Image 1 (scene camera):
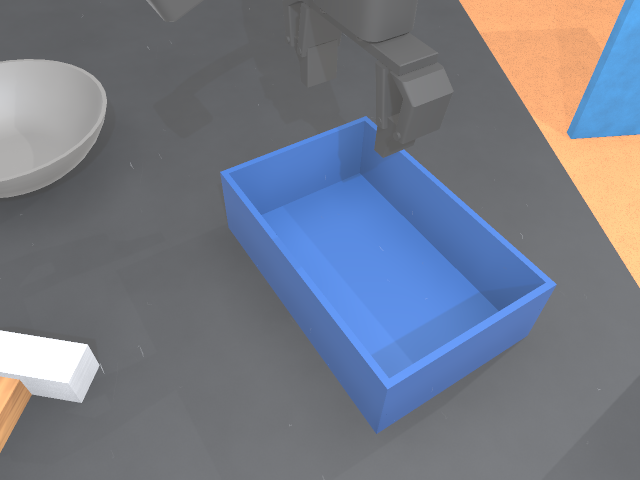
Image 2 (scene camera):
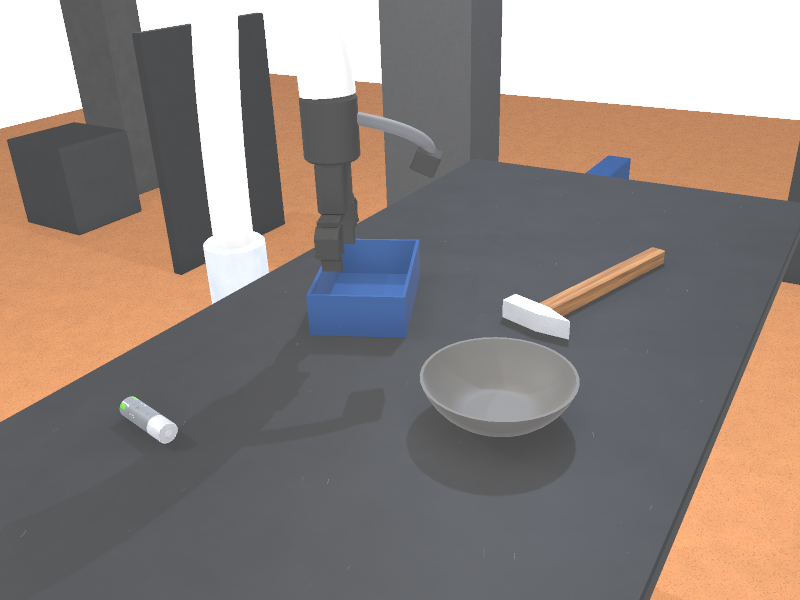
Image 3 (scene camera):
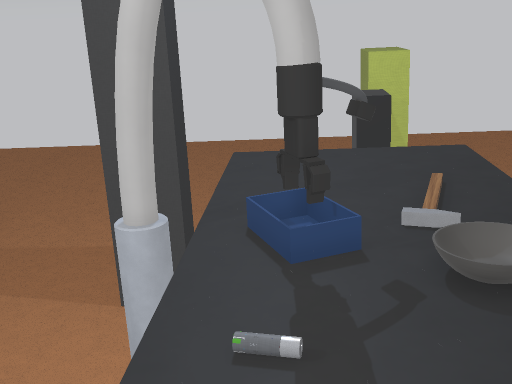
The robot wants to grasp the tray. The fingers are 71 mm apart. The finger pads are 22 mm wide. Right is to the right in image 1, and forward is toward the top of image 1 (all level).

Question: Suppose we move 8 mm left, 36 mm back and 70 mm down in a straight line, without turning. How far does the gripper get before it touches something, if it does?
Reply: About 42 mm
